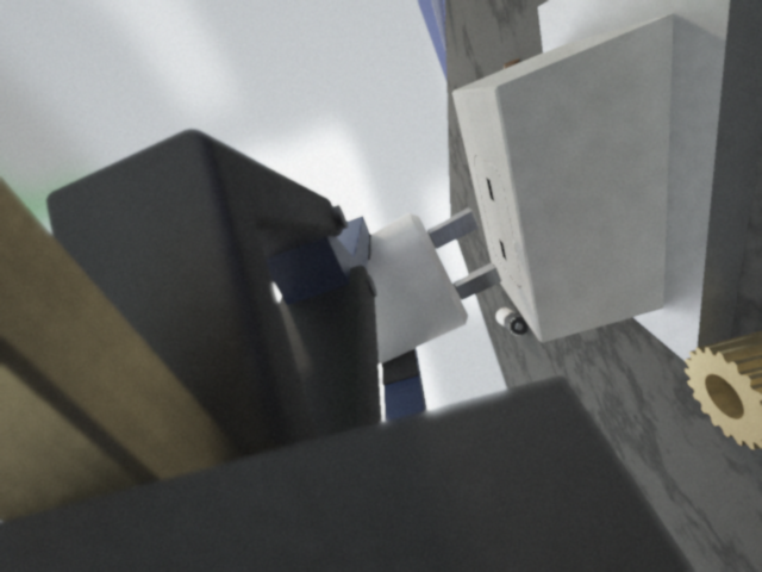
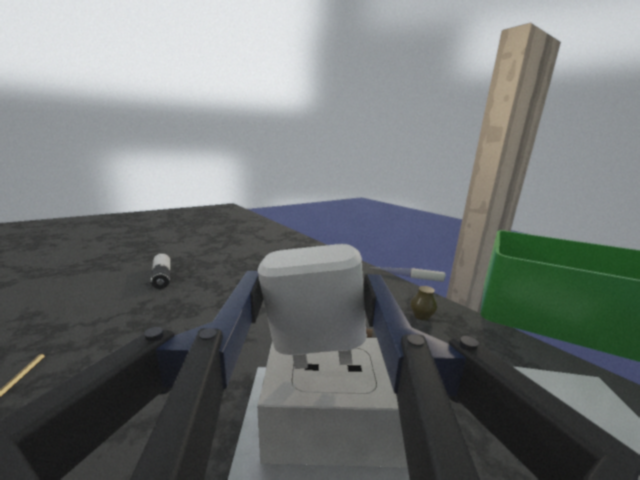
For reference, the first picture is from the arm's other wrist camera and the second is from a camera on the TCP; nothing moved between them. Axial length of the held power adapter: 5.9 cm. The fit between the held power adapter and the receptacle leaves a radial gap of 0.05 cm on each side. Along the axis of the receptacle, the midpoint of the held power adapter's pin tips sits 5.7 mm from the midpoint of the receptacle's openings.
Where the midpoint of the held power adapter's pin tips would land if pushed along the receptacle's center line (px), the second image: (323,373)
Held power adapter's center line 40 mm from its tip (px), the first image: (381,298)
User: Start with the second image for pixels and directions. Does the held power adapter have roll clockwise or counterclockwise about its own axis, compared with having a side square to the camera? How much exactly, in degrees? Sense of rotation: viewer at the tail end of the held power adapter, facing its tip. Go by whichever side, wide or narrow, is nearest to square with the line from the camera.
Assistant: Clockwise, 5°
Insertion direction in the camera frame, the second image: [-0.03, 0.94, 0.35]
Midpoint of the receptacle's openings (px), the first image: (496,221)
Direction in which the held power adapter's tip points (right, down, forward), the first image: [0.87, -0.44, -0.21]
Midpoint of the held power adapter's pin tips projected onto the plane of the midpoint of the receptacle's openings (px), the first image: (503,239)
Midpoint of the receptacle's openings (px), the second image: (333,367)
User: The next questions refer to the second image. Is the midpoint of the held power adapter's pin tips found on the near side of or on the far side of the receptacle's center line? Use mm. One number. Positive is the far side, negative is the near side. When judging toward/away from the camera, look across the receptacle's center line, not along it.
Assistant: -5
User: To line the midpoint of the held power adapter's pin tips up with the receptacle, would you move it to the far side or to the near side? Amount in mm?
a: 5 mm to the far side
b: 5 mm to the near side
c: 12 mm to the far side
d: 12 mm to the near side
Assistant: a
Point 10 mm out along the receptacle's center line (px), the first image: (467,231)
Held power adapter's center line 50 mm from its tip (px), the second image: (311,274)
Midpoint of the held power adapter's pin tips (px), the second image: (323,364)
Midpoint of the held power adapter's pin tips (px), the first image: (486,245)
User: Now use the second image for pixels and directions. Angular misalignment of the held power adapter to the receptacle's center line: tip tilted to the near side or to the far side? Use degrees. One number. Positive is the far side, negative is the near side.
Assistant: 3
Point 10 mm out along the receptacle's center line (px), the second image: (334,351)
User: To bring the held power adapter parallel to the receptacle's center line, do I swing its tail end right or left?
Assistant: Right
